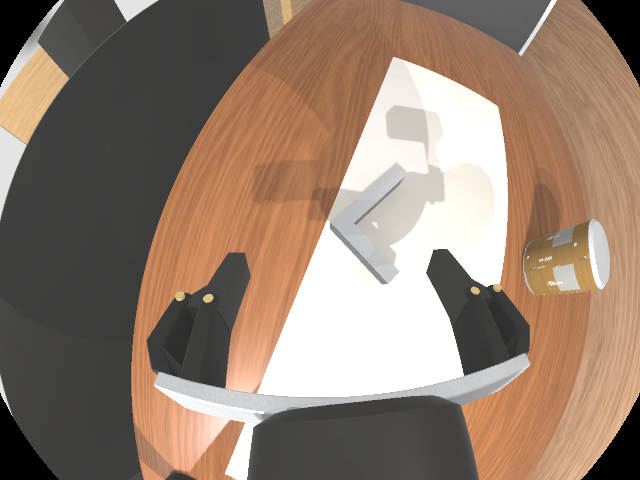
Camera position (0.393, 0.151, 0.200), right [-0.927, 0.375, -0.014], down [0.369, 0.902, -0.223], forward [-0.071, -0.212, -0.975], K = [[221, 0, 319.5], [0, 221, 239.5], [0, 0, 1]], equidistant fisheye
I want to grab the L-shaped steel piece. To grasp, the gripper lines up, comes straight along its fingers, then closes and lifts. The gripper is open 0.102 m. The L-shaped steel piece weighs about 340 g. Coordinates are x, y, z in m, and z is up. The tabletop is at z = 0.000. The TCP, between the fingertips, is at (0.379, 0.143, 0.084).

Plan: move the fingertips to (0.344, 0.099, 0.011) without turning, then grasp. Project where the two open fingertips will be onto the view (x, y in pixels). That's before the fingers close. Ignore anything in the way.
(295, 216) and (403, 215)

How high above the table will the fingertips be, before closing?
0.011 m

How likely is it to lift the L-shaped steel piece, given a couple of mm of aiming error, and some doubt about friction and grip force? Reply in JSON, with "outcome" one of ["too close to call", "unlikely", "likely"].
{"outcome": "too close to call"}

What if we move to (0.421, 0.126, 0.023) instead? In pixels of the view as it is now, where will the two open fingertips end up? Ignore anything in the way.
(223, 272) and (342, 272)
